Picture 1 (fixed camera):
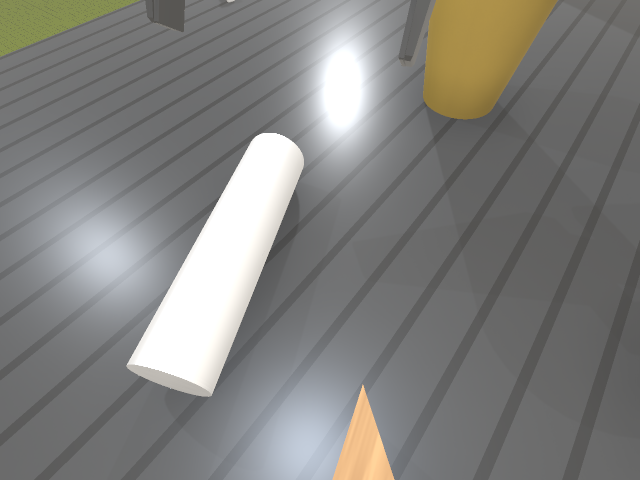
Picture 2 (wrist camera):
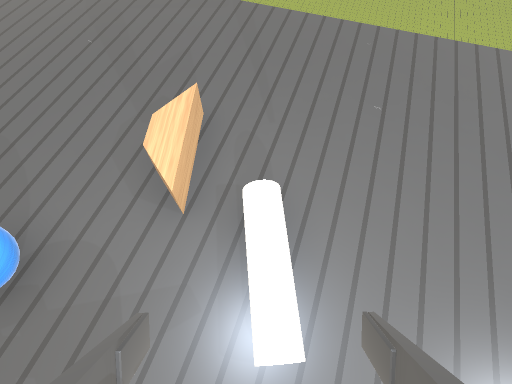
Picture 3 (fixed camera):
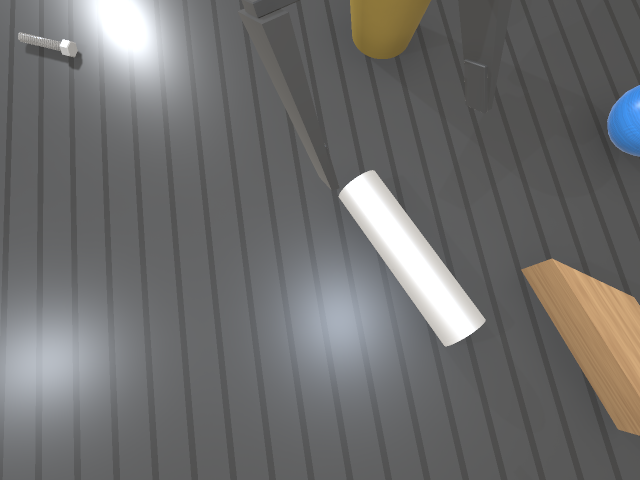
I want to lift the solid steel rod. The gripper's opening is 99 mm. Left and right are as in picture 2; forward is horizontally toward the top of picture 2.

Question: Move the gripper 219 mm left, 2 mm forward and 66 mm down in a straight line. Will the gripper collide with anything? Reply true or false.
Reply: false
